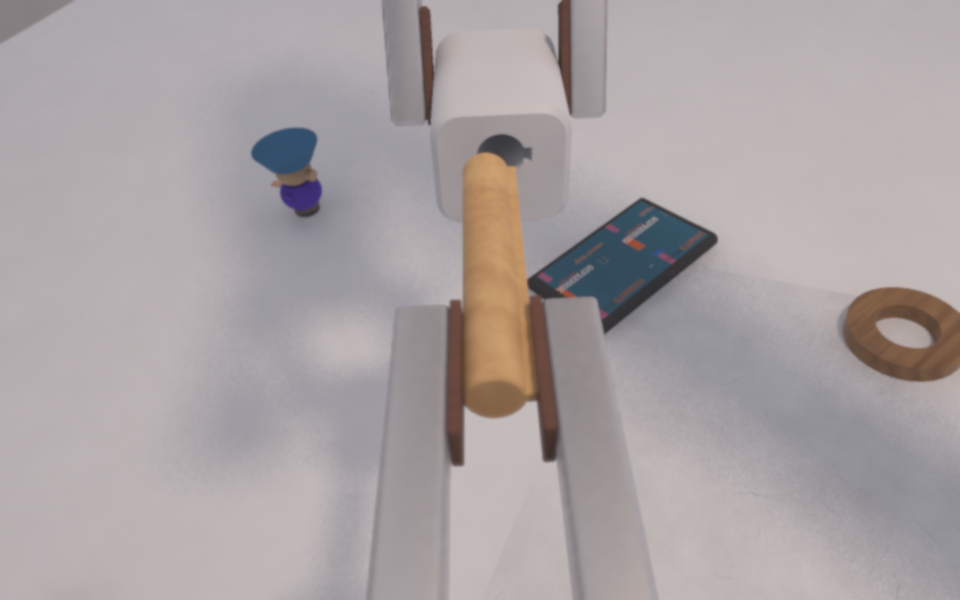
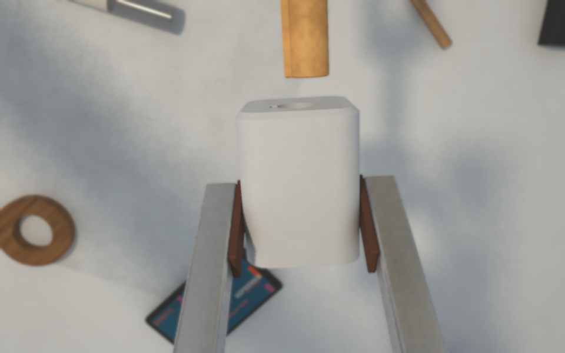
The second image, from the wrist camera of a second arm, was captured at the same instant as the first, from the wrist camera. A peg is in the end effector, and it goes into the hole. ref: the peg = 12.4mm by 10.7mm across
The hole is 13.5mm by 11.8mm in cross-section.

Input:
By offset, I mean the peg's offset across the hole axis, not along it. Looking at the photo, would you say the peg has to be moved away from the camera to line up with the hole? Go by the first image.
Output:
Yes

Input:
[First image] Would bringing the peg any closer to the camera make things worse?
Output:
Yes

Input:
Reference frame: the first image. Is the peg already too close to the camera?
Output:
Yes

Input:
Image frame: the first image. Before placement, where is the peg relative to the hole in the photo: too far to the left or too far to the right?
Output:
It's too far to the left.

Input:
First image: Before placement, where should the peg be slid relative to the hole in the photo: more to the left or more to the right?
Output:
It should be slid more to the right.
